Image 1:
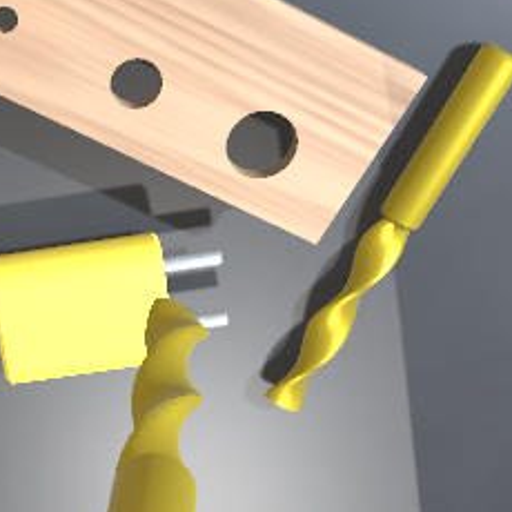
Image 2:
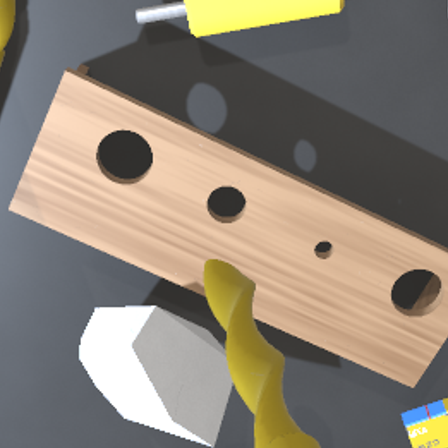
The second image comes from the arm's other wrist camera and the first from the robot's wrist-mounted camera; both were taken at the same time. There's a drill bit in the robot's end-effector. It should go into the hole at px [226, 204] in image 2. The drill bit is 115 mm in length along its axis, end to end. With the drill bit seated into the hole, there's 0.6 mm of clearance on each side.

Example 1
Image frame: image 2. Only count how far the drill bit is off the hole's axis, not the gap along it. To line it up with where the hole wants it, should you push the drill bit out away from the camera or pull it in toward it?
Push out

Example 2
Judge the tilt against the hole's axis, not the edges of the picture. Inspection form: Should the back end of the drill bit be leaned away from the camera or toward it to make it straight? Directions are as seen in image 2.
The back end should be leaned 6° toward the camera.

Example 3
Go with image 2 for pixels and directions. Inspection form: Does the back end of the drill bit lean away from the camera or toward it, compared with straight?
The back end leans 6° away from the camera.

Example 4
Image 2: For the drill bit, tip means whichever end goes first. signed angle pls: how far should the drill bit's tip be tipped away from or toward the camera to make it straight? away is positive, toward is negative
+6°

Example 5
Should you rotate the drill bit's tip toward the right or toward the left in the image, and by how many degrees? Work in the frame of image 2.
Toward the right, 11°
